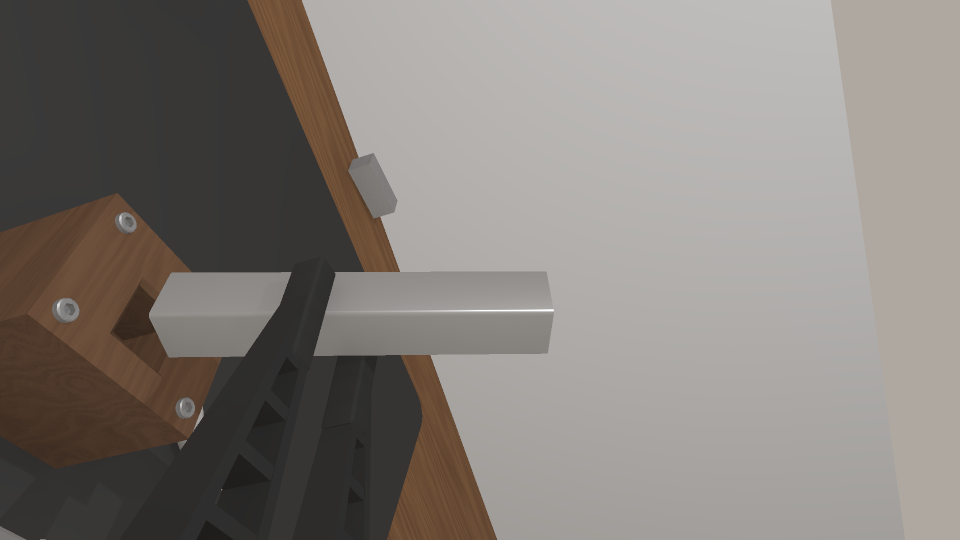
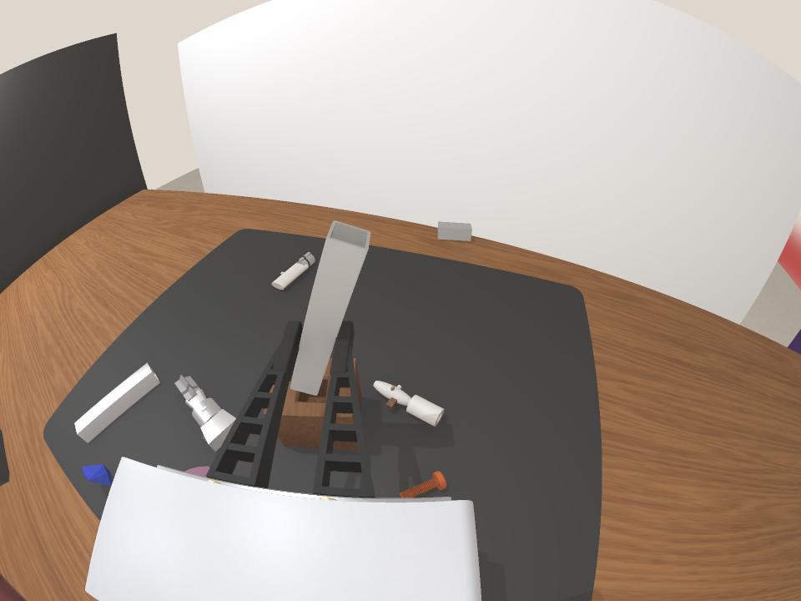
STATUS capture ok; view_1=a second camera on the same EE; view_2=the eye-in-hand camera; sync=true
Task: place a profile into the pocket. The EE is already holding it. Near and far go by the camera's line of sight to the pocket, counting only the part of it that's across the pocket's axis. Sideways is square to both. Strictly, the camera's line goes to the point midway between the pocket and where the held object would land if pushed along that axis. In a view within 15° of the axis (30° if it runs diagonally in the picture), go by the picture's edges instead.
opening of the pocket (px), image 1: (153, 328)
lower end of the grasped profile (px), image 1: (170, 314)
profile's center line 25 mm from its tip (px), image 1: (276, 314)
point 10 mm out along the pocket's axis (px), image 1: (187, 318)
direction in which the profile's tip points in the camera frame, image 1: [-1.00, 0.00, -0.04]
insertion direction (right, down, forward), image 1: [-0.95, 0.25, 0.22]
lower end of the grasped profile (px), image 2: (306, 381)
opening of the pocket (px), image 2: (312, 389)
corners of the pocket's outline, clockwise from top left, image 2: (301, 377), (327, 378), (324, 400), (297, 400)
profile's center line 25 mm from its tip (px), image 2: (313, 352)
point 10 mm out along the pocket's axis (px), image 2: (308, 378)
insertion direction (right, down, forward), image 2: [0.00, 0.75, 0.66]
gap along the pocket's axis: 6.8 mm
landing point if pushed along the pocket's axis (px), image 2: (308, 388)
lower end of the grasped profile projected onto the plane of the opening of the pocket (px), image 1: (147, 321)
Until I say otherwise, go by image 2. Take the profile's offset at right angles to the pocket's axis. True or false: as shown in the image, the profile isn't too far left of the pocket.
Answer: False
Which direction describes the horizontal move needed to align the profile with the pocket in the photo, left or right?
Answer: Right
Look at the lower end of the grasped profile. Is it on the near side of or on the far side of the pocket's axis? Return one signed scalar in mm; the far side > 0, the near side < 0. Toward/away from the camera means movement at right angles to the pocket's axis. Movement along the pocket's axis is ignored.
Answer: 1.2
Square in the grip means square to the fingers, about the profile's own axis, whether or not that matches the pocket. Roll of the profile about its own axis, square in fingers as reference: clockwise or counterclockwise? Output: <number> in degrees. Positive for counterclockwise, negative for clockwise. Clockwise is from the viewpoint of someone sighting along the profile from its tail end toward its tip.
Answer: 0
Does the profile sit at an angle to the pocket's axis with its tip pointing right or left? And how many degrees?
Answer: 19 deg left
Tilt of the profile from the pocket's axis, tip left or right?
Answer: left
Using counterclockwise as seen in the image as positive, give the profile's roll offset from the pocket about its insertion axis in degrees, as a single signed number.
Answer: -2
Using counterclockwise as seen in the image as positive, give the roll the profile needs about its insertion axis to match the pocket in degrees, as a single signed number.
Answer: 2
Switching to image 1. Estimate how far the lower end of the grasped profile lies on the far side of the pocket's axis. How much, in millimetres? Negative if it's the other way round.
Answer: -1.1
